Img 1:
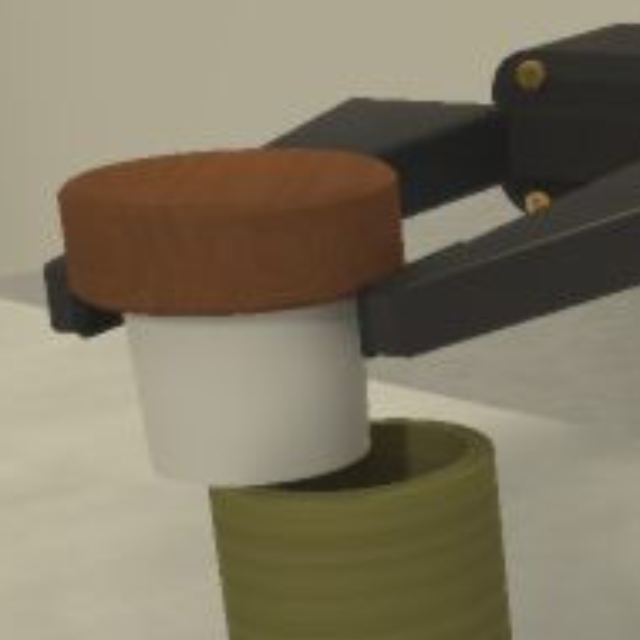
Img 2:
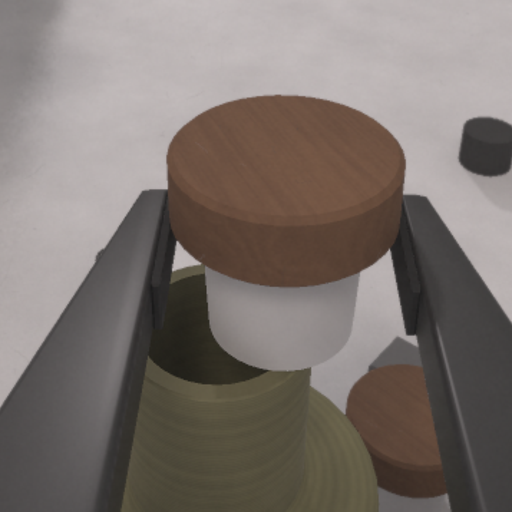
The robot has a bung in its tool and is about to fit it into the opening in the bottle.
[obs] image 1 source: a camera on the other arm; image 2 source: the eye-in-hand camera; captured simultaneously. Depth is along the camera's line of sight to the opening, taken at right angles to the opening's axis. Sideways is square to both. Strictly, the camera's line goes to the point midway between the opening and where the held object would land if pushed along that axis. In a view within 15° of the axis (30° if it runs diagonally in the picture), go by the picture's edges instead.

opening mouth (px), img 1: [352, 456]
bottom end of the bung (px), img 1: [262, 453]
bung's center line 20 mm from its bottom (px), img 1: [244, 294]
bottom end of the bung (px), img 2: [280, 316]
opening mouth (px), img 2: [217, 324]
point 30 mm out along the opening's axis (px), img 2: [218, 179]
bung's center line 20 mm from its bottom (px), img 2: [283, 223]
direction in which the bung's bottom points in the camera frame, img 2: [-0.01, 0.89, 0.46]
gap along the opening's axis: 0.4 mm
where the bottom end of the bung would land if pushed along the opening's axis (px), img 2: [280, 318]
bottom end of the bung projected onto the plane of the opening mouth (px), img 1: [262, 456]
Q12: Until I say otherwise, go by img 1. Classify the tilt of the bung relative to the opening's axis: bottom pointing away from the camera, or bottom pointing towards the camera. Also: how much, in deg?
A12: 1° away
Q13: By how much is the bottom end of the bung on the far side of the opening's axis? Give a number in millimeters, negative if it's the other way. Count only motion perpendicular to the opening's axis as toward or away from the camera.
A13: +4.3
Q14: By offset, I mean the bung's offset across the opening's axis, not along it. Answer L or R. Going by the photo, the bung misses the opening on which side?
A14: L
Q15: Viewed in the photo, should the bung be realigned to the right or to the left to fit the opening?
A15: Right
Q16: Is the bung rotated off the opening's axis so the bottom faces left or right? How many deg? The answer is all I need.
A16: 1° left
